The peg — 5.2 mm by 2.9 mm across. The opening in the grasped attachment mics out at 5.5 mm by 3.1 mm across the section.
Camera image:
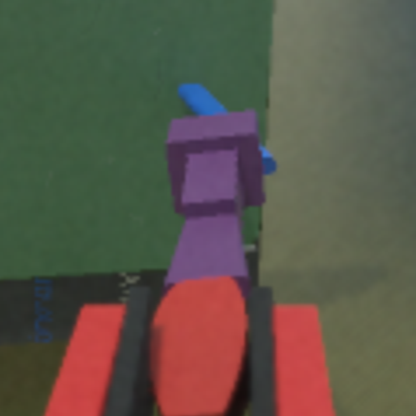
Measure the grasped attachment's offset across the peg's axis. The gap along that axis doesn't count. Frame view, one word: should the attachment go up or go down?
down

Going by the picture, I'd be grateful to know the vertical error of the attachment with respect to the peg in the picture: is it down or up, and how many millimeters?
Up, 4 mm

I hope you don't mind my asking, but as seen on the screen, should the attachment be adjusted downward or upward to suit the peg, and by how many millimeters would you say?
Downward, 4 mm

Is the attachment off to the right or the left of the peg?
It's off to the left.

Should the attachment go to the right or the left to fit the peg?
It should go to the right.

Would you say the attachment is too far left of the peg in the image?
Yes

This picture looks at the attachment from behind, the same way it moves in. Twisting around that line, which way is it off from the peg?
Counterclockwise.

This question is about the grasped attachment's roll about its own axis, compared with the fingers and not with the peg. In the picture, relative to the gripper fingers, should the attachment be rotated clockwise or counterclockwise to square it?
It should be rotated clockwise.

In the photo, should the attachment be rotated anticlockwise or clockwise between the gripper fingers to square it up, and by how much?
It should be rotated 7° clockwise between the fingers.

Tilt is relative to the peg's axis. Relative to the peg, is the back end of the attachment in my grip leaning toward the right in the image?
No

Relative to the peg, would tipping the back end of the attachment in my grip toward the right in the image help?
Yes

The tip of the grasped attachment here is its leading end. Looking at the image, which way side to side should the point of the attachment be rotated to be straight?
Left
